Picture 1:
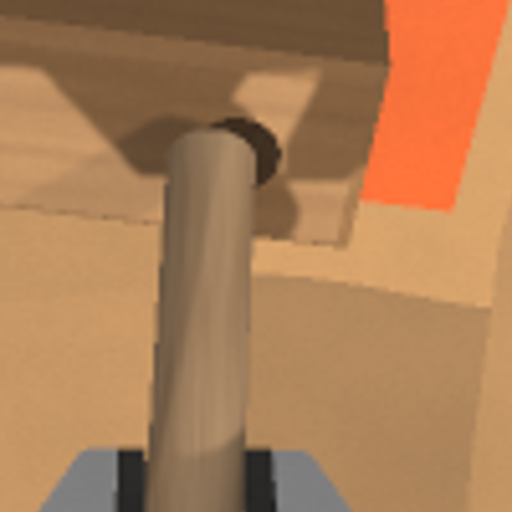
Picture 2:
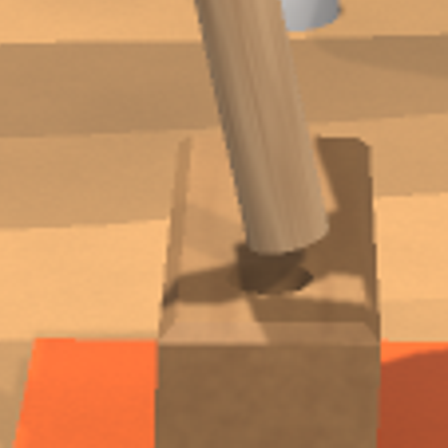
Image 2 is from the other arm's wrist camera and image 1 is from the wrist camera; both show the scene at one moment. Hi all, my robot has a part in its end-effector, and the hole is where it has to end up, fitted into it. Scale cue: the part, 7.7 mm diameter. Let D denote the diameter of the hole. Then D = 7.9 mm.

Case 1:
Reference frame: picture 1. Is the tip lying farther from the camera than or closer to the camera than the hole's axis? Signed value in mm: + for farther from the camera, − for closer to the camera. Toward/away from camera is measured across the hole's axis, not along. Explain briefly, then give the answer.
Picture 1: tip at (211, 159), hole at (236, 155)
Picture 2: tip at (288, 235), hole at (270, 278)
Let g be the gap along the axis, d the offset away from picture 1's camera, and s the offset to the right in picture 1
s ≈ -2.2 mm
In picture 1 it looks 0.4 mm out along the axis: 0.58 g + 0.82 d + 0.01 s = 0.4
In picture 2 it looks 4.0 mm out along the axis: 0.92 g - 0.05 d - 0.38 s = 4.0
Solving: g = 3.3 mm, d = -1.8 mm
So: -1.8
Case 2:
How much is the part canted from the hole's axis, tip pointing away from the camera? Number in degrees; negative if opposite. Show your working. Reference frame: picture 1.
Tip at (211, 159)
30 mm back along its center line: (196, 447)
If it were straight, that would be at (206, 389)
The difference has a component of 65.7 px farther from the camera
At about 9.53 px/mm, that's 65.7 / 9.53 = 6.9 mm
Its tail end leans asin(6.9 / 30) = 13° that way, so its tip points closer to the camera
So: -13
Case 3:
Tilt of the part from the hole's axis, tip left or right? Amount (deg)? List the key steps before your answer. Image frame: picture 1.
Tip at (211, 159)
30 mm back along its center line: (196, 447)
If it were straight, that would be at (206, 389)
The difference has a component of 9.1 px left
At about 12.88 px/mm, that's 9.1 / 12.88 = 0.7 mm
Its tail end leans asin(0.7 / 30) = 1° that way, so its tip points right
So: Right, 1°
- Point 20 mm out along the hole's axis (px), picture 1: (235, 298)
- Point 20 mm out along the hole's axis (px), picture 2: (278, 75)
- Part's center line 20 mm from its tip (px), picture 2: (245, 39)
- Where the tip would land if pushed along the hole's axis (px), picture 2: (286, 268)
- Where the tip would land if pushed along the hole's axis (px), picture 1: (211, 137)
